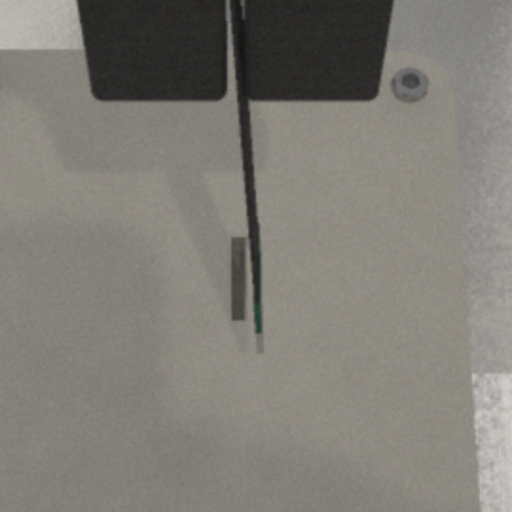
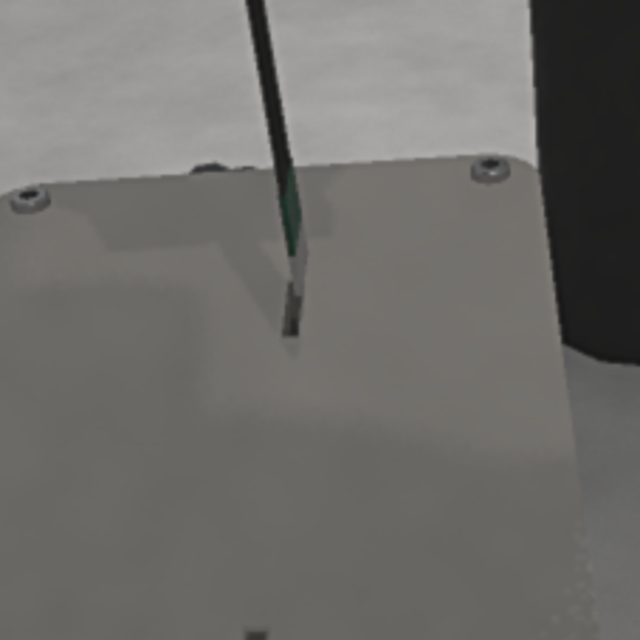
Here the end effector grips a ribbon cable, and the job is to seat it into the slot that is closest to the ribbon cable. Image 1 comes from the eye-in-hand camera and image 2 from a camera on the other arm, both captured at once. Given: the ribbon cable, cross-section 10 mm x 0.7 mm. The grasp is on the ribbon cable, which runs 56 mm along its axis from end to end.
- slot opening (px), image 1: (238, 277)
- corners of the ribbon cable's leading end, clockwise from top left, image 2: (301, 253), (308, 252), (302, 295), (295, 296)
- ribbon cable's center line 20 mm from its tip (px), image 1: (251, 202)
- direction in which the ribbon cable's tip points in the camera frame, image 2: [0.14, 0.89, 0.43]
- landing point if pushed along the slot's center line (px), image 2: (311, 353)
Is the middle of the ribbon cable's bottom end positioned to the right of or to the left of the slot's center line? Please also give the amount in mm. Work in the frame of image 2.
1 mm right
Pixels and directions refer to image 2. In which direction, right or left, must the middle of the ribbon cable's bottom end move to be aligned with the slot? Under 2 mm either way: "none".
none
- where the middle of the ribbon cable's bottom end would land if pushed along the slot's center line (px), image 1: (258, 348)
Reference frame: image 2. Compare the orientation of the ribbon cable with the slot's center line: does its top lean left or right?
left
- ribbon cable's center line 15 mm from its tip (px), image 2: (276, 125)
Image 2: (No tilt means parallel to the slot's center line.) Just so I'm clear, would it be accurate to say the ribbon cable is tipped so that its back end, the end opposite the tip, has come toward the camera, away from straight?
No
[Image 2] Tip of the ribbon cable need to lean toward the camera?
No
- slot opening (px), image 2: (292, 306)
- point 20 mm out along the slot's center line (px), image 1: (238, 187)
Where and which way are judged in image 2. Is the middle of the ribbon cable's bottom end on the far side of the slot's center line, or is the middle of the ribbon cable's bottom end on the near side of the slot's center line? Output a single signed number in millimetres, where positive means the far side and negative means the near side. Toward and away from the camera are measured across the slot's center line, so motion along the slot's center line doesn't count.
-9
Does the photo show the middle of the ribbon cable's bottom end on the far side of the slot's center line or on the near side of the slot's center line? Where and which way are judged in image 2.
near side
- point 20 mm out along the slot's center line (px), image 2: (270, 129)
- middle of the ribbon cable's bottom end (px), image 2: (301, 273)
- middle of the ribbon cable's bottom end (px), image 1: (260, 313)
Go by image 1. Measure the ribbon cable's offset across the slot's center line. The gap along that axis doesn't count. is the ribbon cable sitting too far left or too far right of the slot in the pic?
too far right
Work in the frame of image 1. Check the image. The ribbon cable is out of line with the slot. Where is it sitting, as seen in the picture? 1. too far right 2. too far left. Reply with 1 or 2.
1
